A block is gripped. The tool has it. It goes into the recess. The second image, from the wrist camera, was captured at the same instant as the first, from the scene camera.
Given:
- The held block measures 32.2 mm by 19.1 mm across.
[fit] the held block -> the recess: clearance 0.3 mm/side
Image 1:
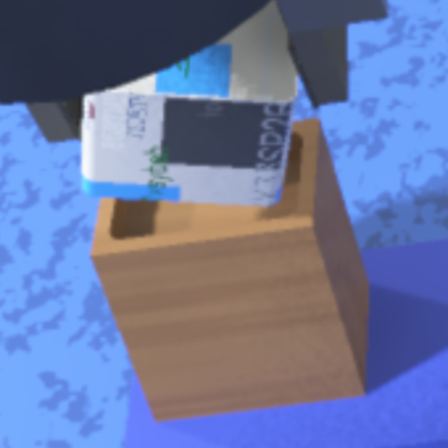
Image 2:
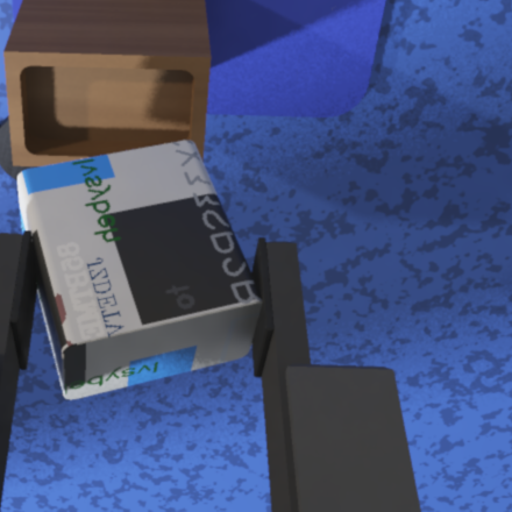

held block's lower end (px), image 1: [185, 148]
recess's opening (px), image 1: [207, 184]
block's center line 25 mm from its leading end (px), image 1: [192, 71]
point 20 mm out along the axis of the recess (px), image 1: [178, 100]
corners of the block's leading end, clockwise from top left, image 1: [93, 90], [285, 102], [280, 207], [81, 196]
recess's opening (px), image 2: [107, 114]
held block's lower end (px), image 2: [106, 187]
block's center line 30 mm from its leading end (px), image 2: [154, 329]
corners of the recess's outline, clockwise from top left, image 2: [18, 65], [195, 70], [189, 159], [25, 154]
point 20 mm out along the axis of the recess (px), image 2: [100, 171]
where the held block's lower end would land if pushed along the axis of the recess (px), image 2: [111, 143]
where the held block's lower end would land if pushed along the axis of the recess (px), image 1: [208, 213]

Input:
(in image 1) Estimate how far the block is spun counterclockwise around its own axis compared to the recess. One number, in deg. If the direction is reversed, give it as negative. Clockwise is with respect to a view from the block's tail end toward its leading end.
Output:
0.0

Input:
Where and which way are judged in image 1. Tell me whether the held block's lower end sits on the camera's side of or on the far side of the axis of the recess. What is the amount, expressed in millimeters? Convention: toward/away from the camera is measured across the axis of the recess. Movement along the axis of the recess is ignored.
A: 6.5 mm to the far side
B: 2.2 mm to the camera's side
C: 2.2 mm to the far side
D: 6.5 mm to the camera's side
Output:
D

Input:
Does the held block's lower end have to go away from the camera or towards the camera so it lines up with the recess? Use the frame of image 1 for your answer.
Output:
away

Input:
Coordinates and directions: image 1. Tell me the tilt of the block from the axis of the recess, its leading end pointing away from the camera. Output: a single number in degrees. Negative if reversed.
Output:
+22.3

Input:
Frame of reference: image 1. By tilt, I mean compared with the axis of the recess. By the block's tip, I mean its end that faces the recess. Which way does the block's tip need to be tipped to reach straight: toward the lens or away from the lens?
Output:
Toward the lens, by 22.3°.

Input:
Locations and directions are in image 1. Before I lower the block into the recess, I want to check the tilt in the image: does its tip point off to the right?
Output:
No

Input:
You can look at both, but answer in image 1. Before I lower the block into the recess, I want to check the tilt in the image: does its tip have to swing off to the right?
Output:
Yes
